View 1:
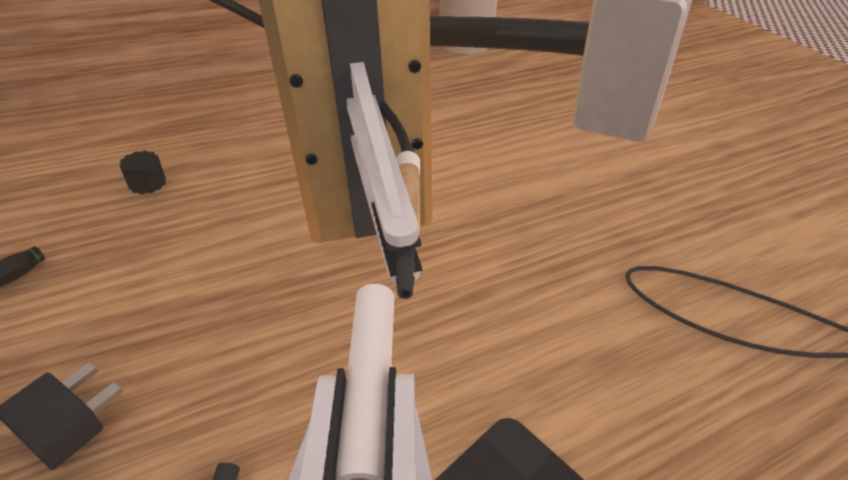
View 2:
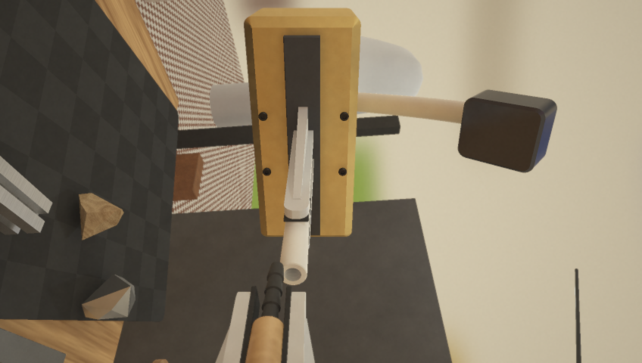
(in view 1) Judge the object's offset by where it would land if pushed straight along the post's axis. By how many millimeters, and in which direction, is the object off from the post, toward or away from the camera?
4 mm toward the camera
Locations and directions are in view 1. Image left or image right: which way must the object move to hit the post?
Image right
